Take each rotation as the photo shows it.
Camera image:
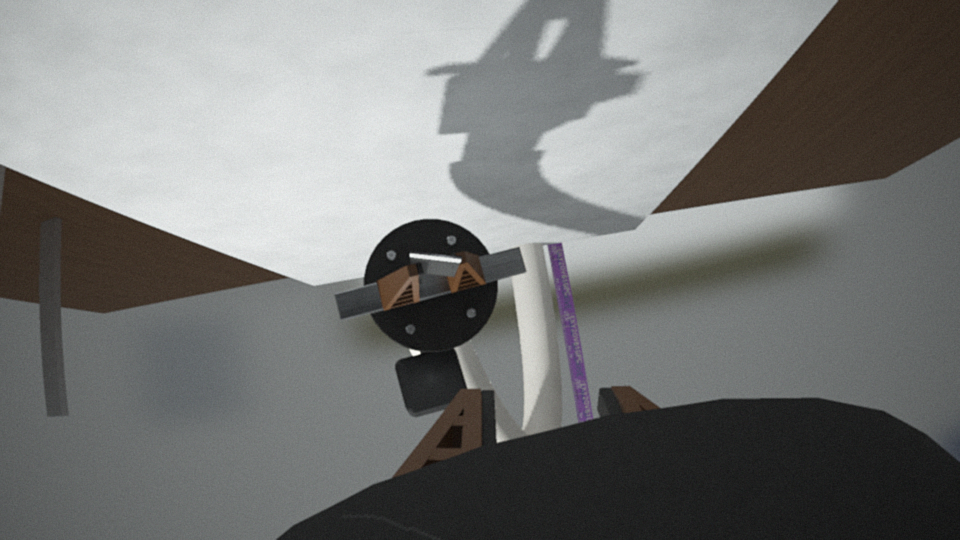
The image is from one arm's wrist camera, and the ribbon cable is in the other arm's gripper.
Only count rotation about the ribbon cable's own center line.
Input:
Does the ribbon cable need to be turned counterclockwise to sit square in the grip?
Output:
yes
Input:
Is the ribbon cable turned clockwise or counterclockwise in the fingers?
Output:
clockwise
